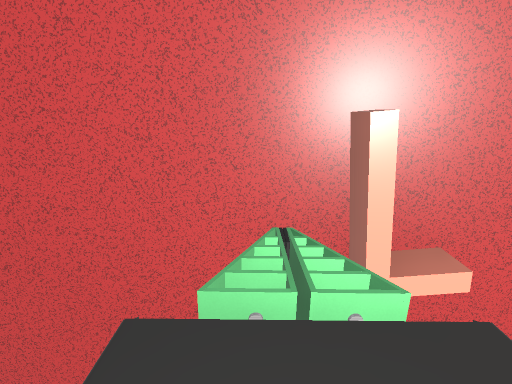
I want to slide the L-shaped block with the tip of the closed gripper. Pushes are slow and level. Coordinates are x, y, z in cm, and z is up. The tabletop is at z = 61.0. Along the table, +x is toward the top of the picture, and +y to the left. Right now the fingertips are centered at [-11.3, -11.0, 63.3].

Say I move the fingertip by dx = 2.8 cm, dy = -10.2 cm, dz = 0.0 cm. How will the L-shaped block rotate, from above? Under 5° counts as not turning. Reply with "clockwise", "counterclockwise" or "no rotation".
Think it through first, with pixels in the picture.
The push goes from [282, 239] to [448, 199].
In the picture, it goes mostly right.
The center of mass is at [384, 226]. Projected to the push's height, it's at [389, 230].
The push's line passes above the center of mass.
Pushing right, above the center of mass, turns it clockwise.
Answer: clockwise

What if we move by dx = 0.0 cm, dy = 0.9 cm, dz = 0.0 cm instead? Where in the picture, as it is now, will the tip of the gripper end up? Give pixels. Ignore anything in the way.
[267, 240]

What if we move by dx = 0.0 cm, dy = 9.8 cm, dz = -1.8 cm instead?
[142, 228]
